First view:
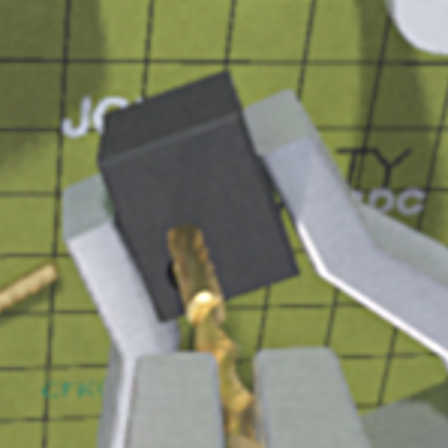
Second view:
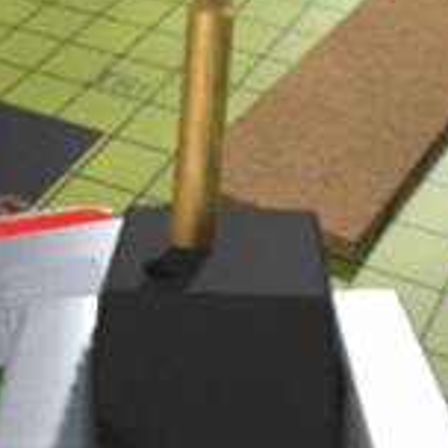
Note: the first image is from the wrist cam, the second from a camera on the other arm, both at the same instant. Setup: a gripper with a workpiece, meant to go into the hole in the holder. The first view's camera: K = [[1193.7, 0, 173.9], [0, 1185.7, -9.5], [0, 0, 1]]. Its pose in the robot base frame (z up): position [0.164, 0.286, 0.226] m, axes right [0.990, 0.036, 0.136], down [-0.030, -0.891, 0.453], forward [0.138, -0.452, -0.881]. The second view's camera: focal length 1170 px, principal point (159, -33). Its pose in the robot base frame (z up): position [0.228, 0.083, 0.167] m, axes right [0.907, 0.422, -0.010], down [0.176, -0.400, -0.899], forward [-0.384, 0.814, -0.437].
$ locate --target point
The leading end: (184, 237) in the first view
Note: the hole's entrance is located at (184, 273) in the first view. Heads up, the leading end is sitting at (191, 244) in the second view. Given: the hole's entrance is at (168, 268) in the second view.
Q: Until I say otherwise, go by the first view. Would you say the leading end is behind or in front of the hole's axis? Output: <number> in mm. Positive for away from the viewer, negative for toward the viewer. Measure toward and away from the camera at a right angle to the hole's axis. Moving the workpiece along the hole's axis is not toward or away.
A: -5.9
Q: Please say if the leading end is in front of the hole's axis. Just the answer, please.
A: yes
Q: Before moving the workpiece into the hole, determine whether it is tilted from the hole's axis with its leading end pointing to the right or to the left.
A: left
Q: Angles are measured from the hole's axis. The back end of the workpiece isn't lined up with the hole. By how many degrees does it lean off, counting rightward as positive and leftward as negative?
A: +5°
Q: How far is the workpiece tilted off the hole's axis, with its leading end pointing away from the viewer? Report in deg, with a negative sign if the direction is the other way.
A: -1
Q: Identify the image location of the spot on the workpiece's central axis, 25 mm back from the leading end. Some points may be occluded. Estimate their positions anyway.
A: (206, 311)
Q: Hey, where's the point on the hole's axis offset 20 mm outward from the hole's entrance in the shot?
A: (188, 333)
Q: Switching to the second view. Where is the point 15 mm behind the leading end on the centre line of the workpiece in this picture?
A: (203, 107)
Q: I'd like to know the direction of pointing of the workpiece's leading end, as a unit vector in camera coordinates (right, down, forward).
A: [-0.08, 0.98, 0.17]
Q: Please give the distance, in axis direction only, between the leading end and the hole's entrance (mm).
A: 0.6
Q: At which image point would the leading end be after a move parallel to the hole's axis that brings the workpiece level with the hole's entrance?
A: (191, 249)
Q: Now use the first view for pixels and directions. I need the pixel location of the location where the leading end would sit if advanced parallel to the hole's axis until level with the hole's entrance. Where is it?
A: (184, 236)
